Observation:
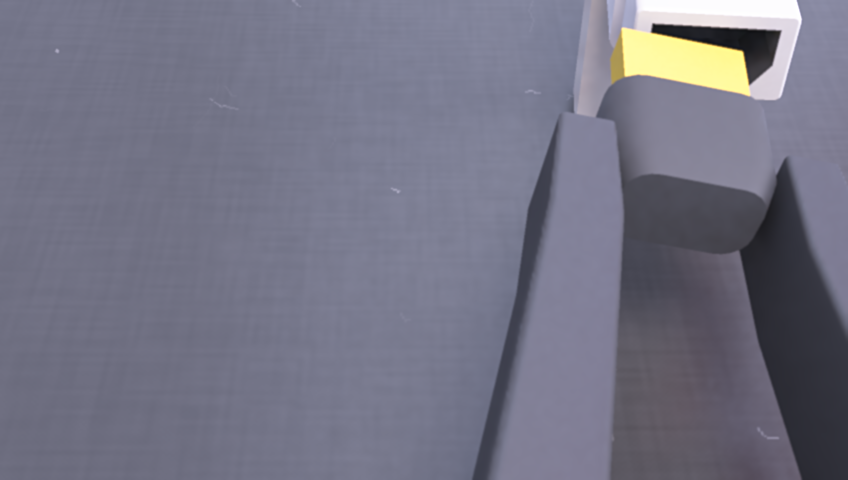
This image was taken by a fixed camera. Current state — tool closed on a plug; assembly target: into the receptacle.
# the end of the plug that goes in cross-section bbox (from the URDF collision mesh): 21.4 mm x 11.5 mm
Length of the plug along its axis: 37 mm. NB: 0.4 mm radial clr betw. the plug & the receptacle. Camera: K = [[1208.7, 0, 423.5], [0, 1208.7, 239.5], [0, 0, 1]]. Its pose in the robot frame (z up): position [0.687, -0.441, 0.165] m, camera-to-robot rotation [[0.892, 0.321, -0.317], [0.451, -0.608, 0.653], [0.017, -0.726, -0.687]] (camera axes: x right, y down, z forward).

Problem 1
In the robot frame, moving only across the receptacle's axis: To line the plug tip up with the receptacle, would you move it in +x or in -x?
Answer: +x
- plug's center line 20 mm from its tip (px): (679, 141)
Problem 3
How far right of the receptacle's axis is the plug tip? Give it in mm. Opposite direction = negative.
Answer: -7
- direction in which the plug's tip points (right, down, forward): [0.07, -0.72, 0.69]
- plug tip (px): (671, 64)
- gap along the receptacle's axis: 2 mm
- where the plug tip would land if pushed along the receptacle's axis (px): (670, 58)
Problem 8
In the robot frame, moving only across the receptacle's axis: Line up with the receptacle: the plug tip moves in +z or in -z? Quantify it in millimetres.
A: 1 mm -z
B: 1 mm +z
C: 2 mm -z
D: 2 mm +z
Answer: B
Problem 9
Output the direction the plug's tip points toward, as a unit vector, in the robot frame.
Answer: [-0.38, 0.92, 0.05]
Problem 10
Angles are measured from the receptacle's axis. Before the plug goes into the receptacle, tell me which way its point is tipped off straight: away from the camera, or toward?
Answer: Toward
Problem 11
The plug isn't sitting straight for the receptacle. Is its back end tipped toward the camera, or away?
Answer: Away
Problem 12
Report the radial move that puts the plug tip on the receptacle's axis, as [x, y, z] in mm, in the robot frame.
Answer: [6.3, 2.6, 0.8]
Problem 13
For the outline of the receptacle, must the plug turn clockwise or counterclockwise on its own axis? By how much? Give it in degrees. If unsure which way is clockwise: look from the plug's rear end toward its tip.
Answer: 9.8° counterclockwise
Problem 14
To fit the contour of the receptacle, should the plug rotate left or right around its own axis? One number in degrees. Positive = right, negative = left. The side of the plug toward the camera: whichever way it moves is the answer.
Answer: -9.8
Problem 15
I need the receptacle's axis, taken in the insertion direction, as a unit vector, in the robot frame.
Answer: [-0.39, 0.92, 0.00]
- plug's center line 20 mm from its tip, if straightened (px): (680, 136)
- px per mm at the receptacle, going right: 5.9
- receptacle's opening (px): (710, 56)
